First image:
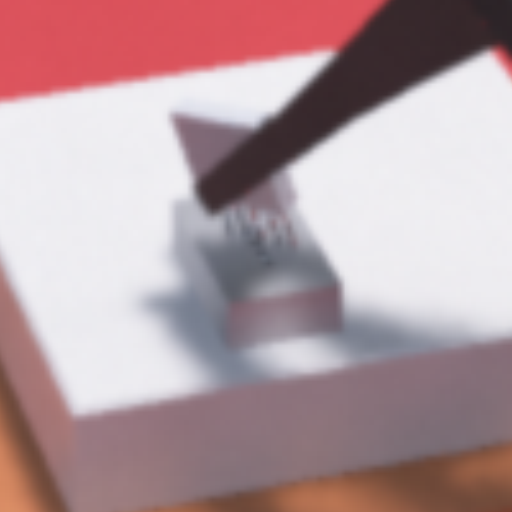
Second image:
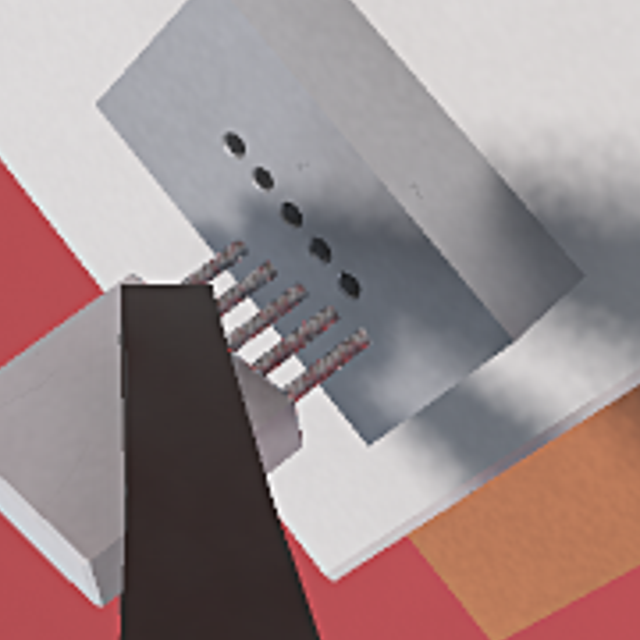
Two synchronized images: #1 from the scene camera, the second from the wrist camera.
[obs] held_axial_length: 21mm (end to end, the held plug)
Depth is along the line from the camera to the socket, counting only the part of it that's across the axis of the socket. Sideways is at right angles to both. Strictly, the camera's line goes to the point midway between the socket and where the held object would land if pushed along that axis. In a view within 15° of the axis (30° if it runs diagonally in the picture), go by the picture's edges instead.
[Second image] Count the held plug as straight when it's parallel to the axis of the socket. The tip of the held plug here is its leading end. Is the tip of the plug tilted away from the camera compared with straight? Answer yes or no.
no

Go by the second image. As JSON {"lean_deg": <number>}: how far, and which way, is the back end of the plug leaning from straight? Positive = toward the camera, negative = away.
{"lean_deg": -17}

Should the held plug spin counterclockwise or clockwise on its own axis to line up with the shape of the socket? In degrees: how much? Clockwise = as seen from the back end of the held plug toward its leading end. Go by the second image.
Clockwise, 37°

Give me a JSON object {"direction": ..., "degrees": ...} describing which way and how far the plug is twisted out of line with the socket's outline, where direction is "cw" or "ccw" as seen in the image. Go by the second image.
{"direction": "ccw", "degrees": 37}
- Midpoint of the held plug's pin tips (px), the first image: (262, 238)
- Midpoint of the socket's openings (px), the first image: (255, 240)
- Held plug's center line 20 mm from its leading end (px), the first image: (218, 114)
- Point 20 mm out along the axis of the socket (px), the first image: (256, 107)
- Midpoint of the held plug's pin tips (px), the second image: (301, 290)
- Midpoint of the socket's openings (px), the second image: (290, 215)
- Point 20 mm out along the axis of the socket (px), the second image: (55, 395)
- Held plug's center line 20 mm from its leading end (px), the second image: (21, 503)
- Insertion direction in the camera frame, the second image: [0.68, -0.34, 0.65]
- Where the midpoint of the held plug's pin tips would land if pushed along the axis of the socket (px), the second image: (329, 267)
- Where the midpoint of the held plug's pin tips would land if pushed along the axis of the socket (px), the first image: (262, 256)

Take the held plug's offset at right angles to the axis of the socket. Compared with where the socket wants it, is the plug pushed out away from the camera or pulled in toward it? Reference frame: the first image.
Pulled in

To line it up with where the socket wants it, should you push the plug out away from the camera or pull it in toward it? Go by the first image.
Push out
